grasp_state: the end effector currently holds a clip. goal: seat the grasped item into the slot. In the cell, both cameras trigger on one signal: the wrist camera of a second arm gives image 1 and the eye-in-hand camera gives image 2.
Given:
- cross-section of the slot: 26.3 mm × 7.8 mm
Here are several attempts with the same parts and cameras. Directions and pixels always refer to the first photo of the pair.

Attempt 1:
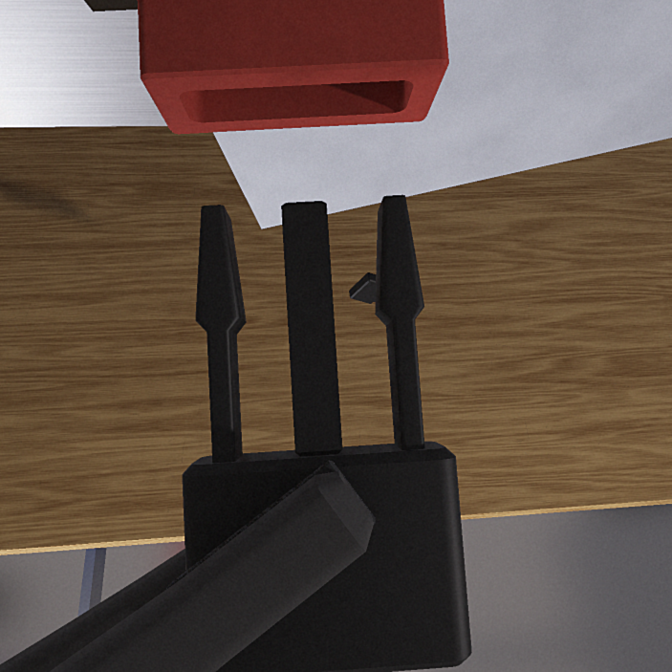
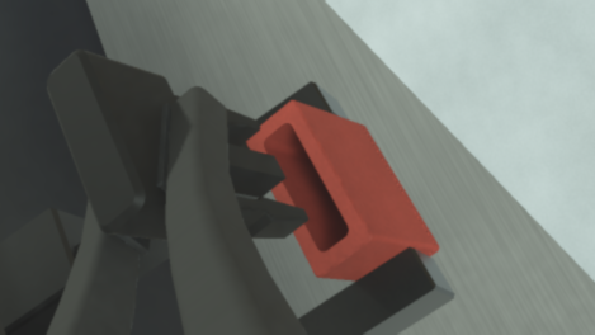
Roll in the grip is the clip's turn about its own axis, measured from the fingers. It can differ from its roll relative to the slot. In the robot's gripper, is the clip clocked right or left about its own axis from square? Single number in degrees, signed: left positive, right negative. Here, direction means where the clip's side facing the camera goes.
0
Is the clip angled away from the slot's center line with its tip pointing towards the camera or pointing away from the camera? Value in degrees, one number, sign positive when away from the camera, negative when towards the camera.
0
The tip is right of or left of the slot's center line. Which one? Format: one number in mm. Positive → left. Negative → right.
0
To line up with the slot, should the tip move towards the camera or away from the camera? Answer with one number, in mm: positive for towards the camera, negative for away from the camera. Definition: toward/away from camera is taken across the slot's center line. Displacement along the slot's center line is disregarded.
0
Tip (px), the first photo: [304, 208]
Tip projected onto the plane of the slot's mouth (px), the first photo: [297, 102]
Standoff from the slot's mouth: 13 mm

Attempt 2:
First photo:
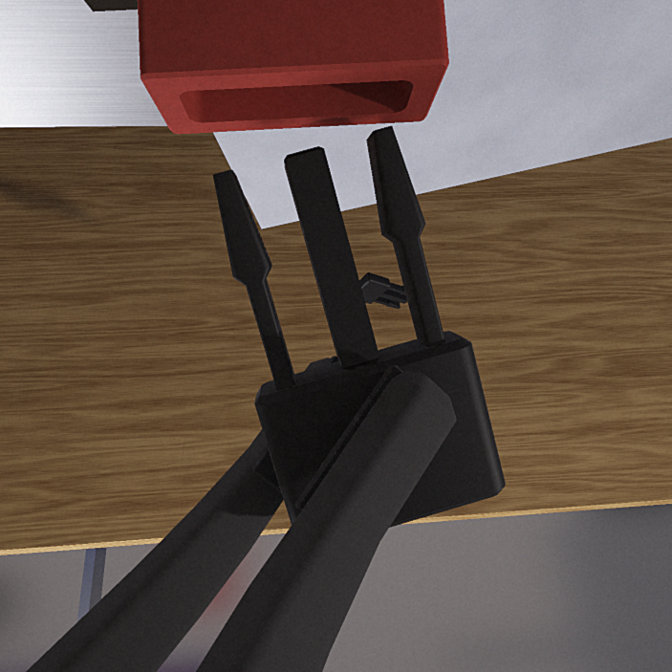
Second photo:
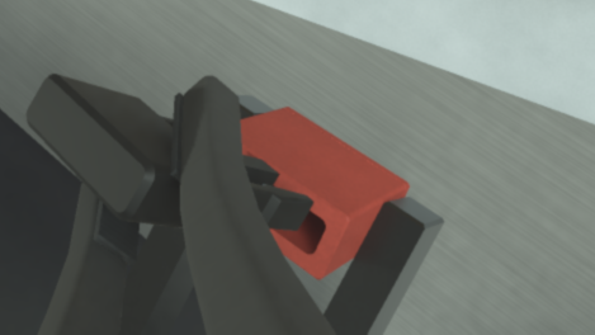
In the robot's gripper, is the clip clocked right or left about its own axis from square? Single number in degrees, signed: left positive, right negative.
22
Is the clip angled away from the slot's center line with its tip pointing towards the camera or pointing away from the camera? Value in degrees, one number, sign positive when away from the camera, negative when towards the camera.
-14
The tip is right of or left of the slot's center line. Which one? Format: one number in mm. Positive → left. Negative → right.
0
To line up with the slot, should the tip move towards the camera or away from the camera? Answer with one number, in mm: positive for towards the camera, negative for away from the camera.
5
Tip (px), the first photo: [302, 154]
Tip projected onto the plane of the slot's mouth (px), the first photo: [300, 122]
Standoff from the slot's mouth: 4 mm

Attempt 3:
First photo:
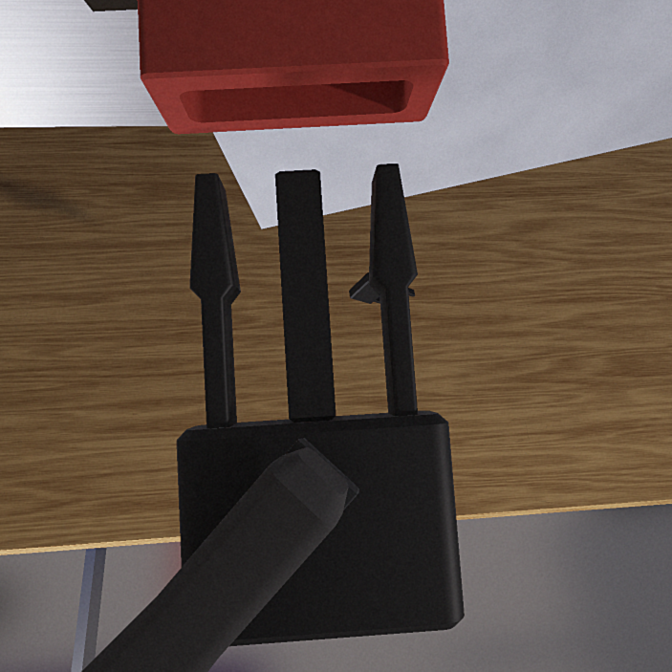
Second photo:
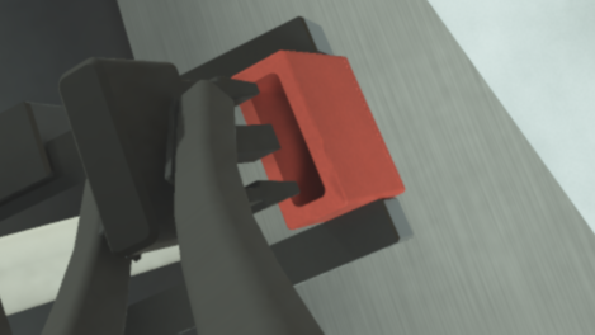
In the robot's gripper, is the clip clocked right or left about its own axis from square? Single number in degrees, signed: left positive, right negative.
-12
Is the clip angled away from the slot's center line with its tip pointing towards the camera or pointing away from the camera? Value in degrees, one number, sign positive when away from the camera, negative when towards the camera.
0
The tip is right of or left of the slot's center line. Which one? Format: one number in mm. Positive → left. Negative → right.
0
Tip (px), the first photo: [298, 178]
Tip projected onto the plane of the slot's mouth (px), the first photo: [293, 102]
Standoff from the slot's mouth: 9 mm

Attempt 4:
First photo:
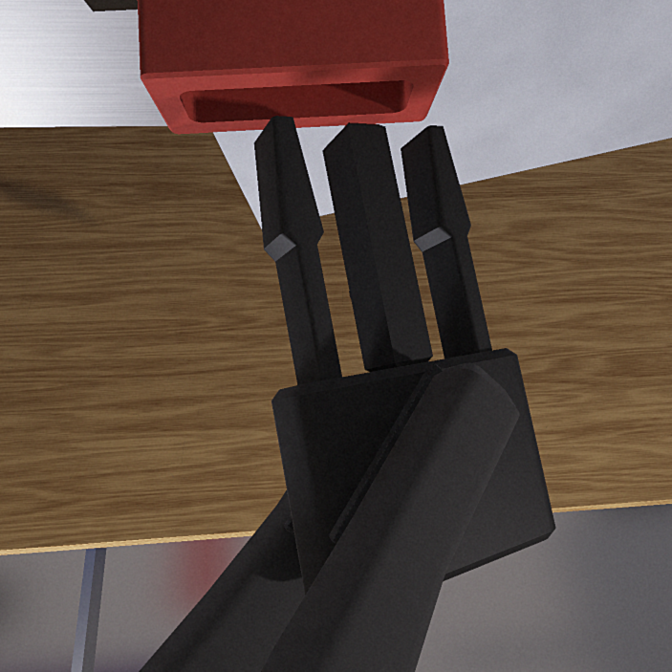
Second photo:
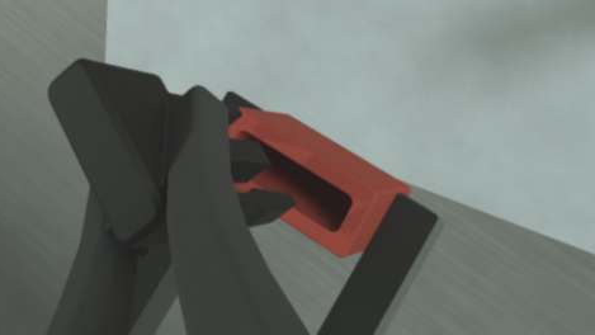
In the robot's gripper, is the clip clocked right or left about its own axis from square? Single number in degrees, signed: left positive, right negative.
0
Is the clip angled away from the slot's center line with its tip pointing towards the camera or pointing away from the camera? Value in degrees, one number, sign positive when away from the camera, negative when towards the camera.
1
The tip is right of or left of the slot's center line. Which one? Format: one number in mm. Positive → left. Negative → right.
-6
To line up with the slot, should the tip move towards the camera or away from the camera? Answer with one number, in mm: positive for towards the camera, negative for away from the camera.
0
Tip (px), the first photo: [352, 134]
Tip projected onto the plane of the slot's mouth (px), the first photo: [349, 100]
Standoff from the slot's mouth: 4 mm
